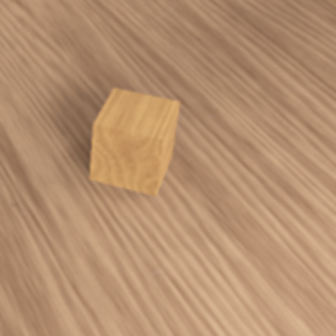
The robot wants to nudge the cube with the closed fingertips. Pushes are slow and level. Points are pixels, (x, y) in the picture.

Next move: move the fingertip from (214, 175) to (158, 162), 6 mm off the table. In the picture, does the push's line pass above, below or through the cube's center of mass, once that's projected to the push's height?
Through it

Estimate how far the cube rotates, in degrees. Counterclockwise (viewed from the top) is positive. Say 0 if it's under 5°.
0
